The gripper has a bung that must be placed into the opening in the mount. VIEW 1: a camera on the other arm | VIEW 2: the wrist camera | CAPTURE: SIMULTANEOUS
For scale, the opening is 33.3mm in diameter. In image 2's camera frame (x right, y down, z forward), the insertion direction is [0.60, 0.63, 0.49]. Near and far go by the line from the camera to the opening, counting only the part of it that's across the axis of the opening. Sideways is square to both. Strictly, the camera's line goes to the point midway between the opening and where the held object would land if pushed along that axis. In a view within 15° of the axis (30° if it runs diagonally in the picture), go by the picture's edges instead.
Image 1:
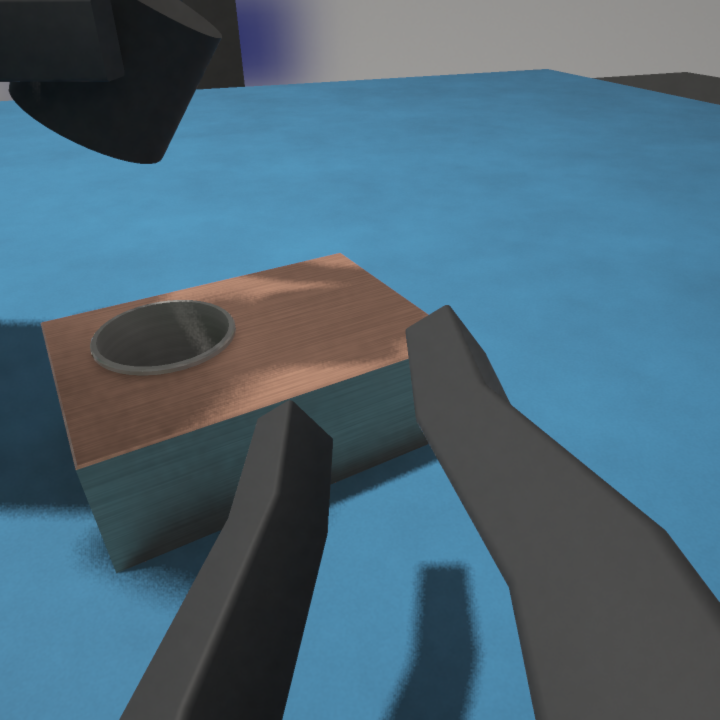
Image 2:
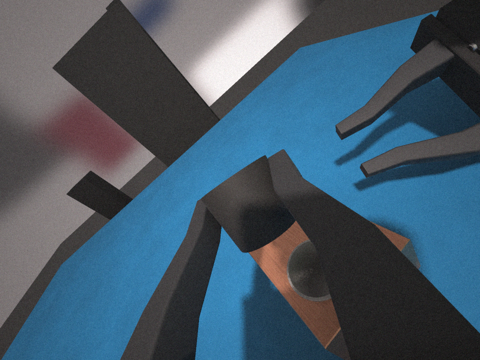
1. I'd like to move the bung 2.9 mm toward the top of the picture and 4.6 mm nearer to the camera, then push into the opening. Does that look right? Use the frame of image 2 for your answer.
Not yet. That move goes the wrong way. Swing the bung's rear end 11 degrees toward the bottom of the picture and 30 degrees nearer to the camera, pivoting on its leading end. Move the bung 2.9 mm toward the top of the picture and 4.6 mm further from the camera. Then guide it straight in.
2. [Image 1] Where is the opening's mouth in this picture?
[164, 331]
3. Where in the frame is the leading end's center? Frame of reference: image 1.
[91, 122]
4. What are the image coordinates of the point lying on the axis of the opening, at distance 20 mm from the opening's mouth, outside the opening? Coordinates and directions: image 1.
[147, 259]
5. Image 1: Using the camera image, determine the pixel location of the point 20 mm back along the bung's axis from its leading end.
[122, 27]
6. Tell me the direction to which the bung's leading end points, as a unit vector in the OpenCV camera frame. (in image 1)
[-0.51, 0.73, 0.45]
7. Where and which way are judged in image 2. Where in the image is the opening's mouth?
[314, 266]
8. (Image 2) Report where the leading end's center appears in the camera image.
[269, 229]
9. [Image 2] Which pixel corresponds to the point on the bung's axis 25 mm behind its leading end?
[237, 183]
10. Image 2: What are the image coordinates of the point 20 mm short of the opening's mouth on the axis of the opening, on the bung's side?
[298, 250]
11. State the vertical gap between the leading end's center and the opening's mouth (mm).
50.6 mm
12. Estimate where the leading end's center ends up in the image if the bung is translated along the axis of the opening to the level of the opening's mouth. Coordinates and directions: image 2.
[316, 275]
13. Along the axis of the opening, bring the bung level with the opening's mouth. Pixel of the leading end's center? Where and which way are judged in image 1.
[144, 330]
